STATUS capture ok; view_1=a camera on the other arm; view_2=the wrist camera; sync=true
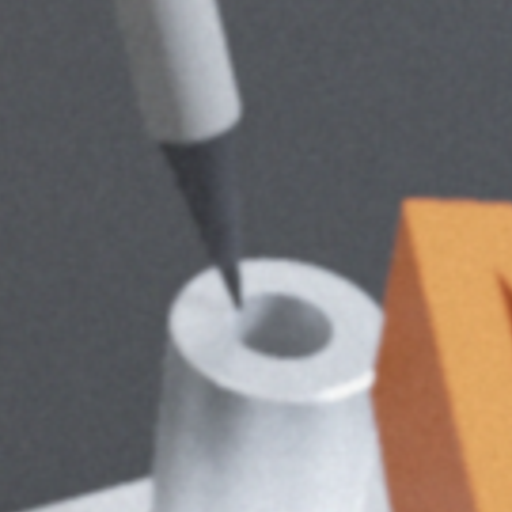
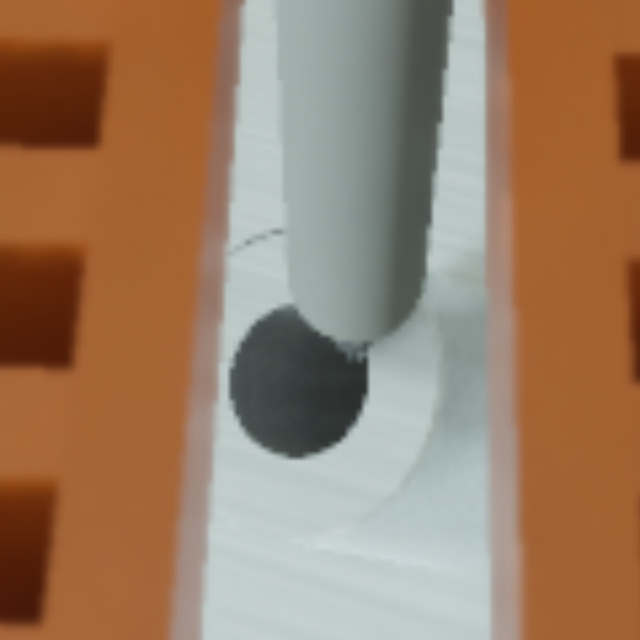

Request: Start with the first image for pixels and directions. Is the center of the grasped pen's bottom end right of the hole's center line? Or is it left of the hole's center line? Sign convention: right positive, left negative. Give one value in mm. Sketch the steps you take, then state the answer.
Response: Leading end at (238, 307), hole at (280, 325)
Gap along the axis ≈ 0.3 mm
Pushed straight in, it lands at (238, 310)
Its miss has a component of 43.9 px left
Scale that way ≈ 10.68 px/mm
Offset = 43.9 / 10.68 = 4.1 mm
Answer: -4.1
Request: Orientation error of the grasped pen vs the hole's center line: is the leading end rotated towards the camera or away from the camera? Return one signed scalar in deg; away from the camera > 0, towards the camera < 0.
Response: -5
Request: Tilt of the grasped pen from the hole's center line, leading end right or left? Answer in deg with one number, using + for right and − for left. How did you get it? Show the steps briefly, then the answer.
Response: Leading end at (238, 307)
20 mm back along its center line: (194, 124)
If it were straight, that would be at (261, 134)
The difference has a component of 68.8 px left
At about 11.05 px/mm, that's 68.8 / 11.05 = 6.2 mm
Its tail end leans asin(6.2 / 20) = 18° that way, so its leading end points right
Answer: 18
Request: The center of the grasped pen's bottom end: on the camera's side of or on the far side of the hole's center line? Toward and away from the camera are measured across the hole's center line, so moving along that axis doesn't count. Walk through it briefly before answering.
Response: The first image: leading end at (238, 307), hole at (280, 325)
The second image: leading end at (354, 354), hole at (298, 379)
Let g be the gap along the axis, d the offset away from the first image's camera, and s the offset to the right in the first image
s ≈ -4.1 mm
In the first image it looks 1.1 mm out along the axis: 0.78 g + 0.62 d + 0.01 s = 1.1
In the second image it looks -3.1 mm out along the axis: 0.32 g - 0.8 d + 0.51 s = -3.1
Solving: g = 0.3 mm, d = 1.4 mm
Answer: far side
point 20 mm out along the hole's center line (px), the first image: (305, 152)
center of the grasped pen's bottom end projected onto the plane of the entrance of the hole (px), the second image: (355, 354)
